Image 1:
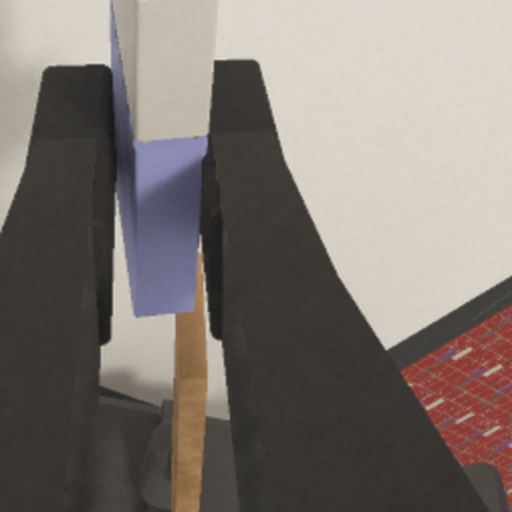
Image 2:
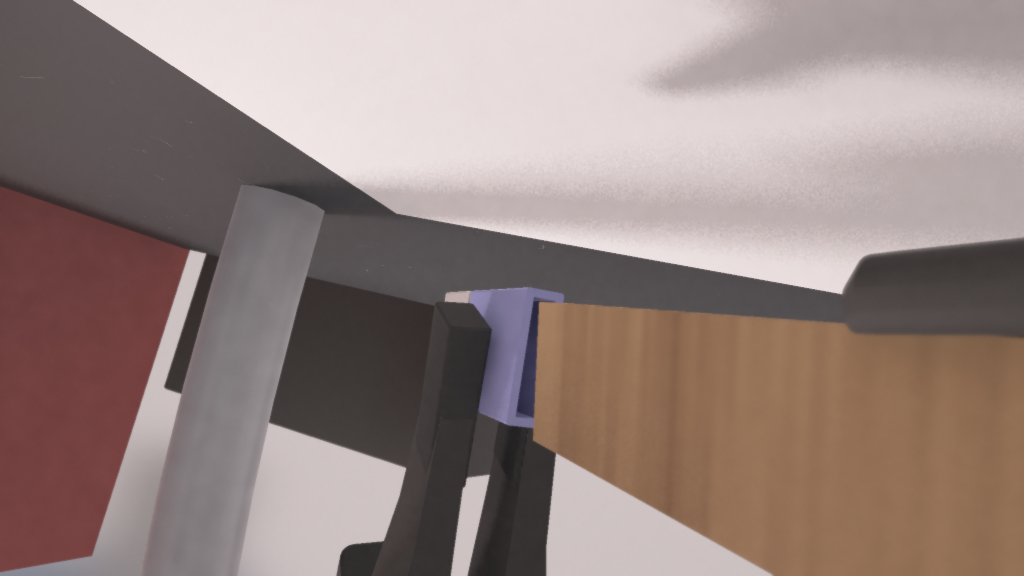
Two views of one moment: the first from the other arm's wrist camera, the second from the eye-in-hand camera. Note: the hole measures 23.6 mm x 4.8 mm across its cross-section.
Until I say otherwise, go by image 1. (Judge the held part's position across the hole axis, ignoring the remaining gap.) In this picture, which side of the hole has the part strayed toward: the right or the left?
It has strayed toward the right.
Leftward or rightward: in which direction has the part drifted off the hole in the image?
Rightward
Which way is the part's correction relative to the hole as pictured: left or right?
Left
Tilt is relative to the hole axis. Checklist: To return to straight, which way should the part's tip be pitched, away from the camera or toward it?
The tip should be pitched 1.9° toward the camera.
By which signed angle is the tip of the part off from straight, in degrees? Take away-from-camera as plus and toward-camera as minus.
+1.9°
